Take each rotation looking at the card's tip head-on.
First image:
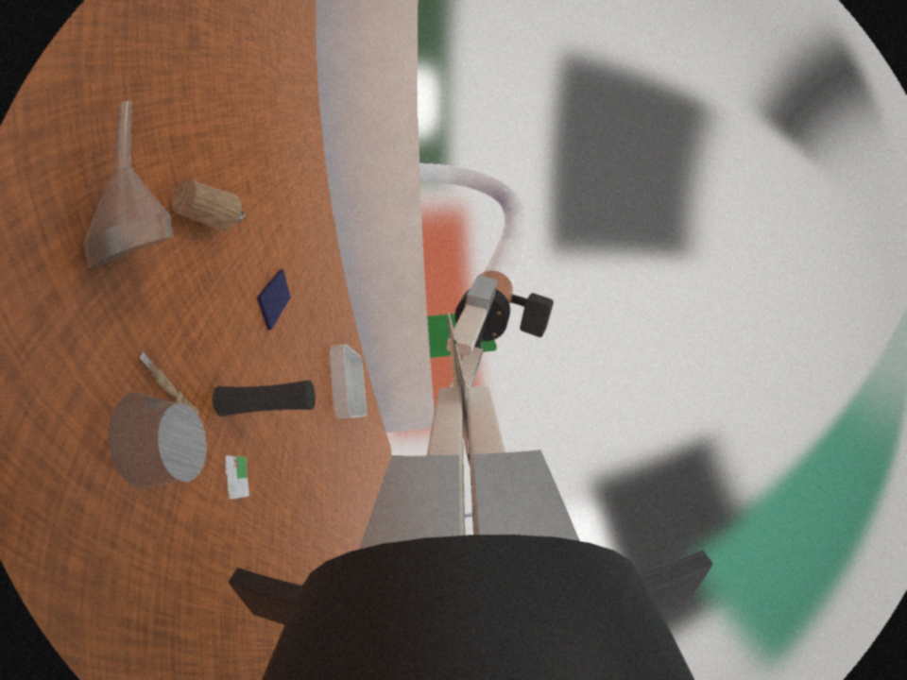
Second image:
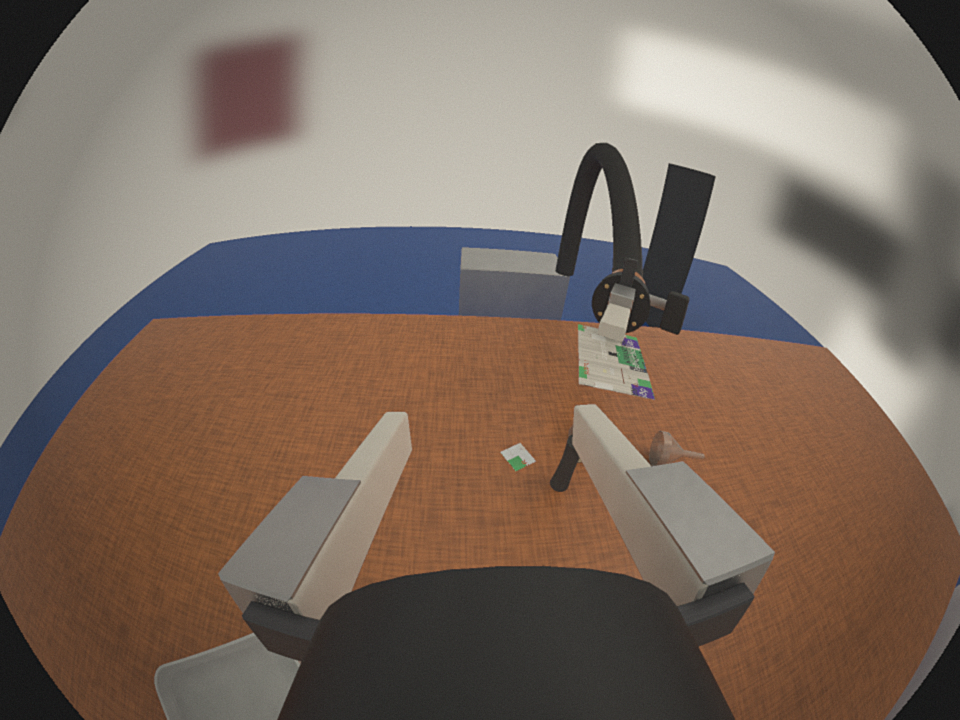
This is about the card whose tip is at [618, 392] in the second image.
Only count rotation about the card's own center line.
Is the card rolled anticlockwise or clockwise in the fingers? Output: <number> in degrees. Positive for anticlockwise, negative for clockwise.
-1
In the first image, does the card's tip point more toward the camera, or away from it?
away
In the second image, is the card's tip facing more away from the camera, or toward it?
toward
